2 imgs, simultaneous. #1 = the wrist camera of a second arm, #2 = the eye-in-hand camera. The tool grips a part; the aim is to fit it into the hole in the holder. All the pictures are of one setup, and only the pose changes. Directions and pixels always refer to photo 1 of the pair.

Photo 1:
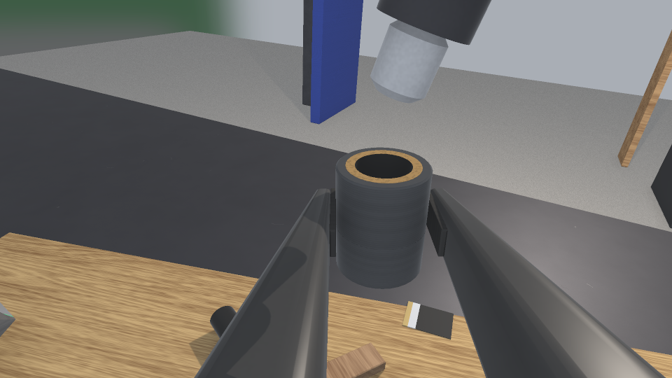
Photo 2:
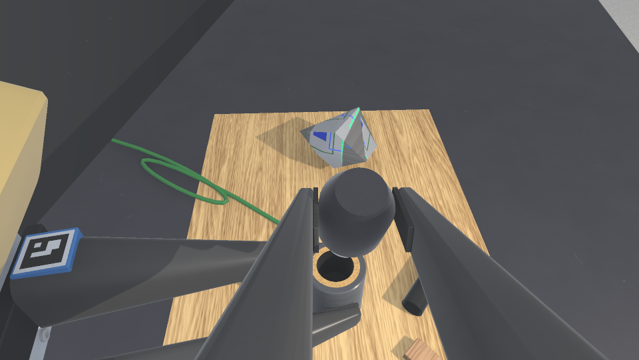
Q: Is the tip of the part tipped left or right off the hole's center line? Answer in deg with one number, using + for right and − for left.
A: -19
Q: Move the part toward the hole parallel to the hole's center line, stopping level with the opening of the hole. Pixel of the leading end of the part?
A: (390, 161)
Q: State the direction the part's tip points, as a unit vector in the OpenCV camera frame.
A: [-0.32, 0.82, 0.48]
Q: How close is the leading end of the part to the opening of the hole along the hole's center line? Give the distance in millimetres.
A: 15.4 mm

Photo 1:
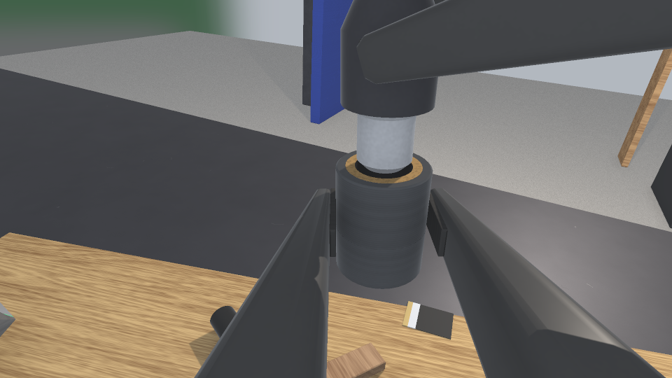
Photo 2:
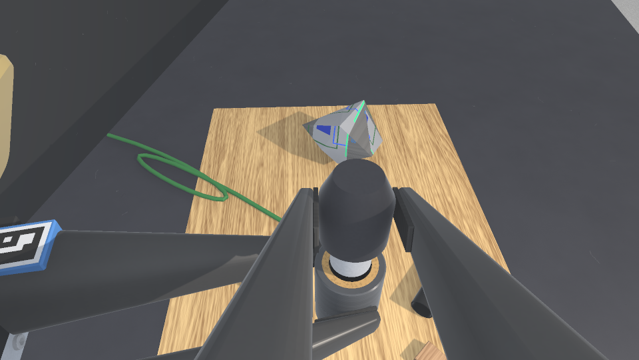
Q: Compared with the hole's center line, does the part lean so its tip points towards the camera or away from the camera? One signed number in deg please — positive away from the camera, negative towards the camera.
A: 0
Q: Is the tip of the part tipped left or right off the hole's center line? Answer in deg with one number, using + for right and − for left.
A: 0
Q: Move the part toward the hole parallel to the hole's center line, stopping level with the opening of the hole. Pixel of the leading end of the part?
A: (383, 165)
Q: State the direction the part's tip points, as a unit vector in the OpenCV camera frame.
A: [0.01, 0.88, 0.48]
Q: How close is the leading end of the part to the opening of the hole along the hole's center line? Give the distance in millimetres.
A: 0.2 mm

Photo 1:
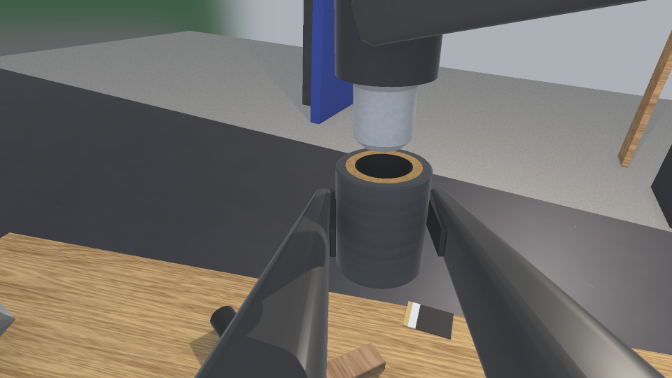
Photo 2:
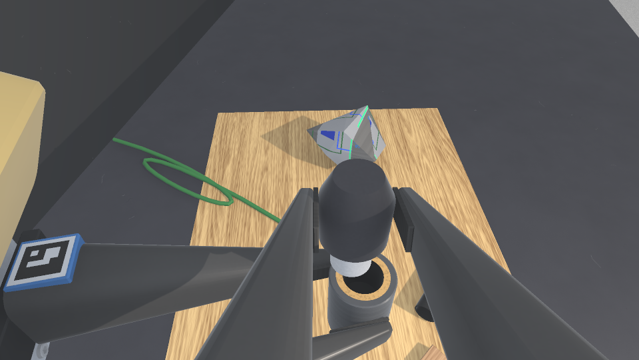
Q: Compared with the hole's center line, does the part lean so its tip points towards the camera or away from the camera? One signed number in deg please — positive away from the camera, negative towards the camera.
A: 0
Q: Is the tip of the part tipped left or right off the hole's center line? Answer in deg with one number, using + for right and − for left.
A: 0
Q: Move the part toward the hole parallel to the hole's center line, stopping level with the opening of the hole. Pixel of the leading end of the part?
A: (380, 174)
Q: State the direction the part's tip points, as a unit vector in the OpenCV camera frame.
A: [0.01, 0.88, 0.48]
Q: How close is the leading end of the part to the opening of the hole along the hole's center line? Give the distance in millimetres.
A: 6.9 mm

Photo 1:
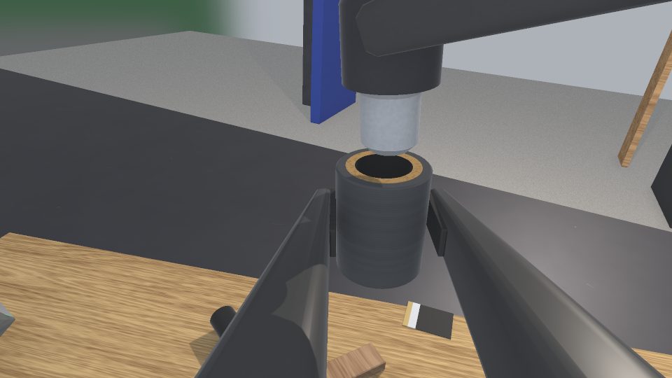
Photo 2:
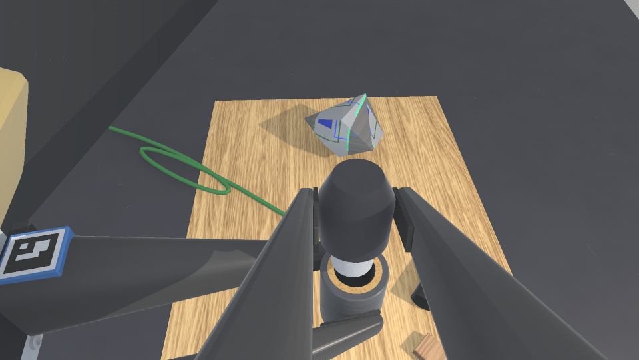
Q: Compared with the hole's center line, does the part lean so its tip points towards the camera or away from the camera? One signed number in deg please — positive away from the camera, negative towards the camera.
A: 1
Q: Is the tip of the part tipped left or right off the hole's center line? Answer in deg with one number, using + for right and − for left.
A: 2
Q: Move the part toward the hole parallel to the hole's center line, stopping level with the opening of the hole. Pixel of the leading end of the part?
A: (387, 168)
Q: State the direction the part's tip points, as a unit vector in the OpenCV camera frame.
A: [0.05, 0.87, 0.48]
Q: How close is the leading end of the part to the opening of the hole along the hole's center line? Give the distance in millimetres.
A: 4.9 mm
